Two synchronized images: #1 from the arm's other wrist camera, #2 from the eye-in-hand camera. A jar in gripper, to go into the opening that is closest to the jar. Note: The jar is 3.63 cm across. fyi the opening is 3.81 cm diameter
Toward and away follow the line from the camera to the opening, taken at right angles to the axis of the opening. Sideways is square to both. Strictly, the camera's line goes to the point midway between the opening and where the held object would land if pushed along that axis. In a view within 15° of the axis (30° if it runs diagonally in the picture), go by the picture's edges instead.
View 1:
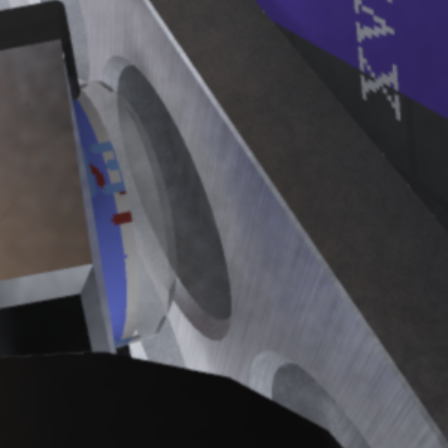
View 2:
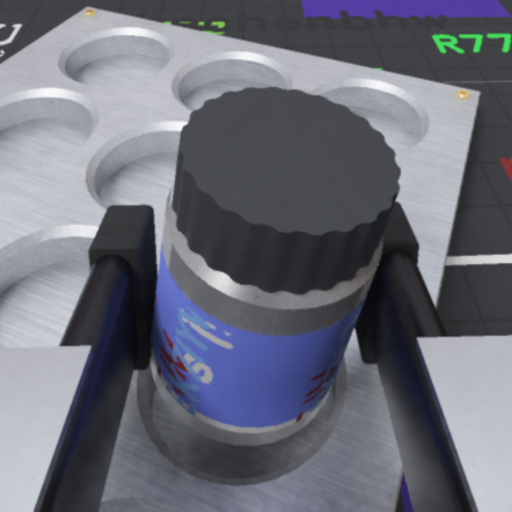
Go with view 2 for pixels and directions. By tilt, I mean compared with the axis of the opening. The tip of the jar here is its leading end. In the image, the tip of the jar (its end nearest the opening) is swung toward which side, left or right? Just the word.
left

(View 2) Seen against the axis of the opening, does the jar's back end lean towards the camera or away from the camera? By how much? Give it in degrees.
0°

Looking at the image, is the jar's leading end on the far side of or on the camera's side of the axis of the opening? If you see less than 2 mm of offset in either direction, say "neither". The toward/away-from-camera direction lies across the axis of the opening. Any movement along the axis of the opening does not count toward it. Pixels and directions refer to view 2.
neither
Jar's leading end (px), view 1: (128, 200)
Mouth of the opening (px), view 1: (157, 191)
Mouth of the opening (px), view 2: (242, 369)
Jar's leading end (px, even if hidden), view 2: (242, 354)
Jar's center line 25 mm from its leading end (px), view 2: (262, 269)
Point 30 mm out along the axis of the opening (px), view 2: (240, 270)
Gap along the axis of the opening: 5 mm
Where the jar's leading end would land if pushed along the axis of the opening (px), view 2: (242, 368)
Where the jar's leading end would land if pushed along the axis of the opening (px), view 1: (156, 190)
